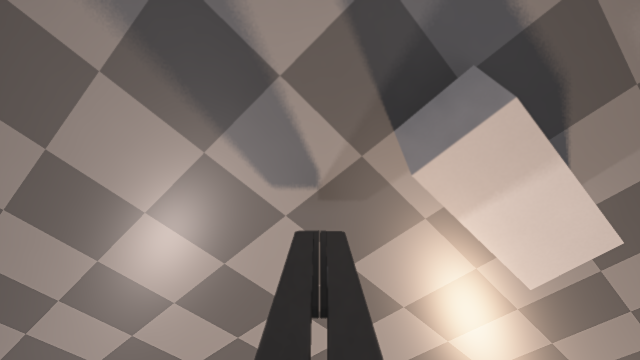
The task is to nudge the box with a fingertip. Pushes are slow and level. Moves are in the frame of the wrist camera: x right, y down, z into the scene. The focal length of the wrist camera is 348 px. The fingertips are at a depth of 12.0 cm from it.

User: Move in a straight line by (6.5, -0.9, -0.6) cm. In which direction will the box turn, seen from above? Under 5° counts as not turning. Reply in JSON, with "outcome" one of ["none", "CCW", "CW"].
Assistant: {"outcome": "CCW"}

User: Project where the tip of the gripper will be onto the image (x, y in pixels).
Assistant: (519, 211)

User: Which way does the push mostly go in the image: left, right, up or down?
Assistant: right

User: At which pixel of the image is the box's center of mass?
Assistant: (503, 184)

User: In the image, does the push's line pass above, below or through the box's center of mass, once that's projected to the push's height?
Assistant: Below it
